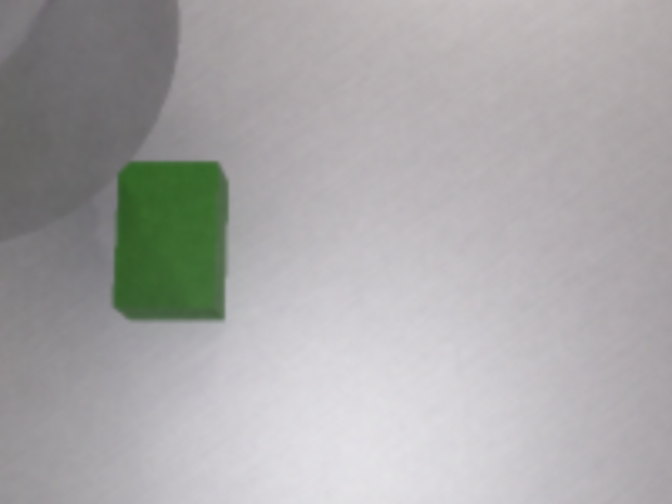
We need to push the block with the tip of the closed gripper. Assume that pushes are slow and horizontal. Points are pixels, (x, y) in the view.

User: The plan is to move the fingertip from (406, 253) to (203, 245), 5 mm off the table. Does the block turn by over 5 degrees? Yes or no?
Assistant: No

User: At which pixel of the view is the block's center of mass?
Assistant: (172, 242)
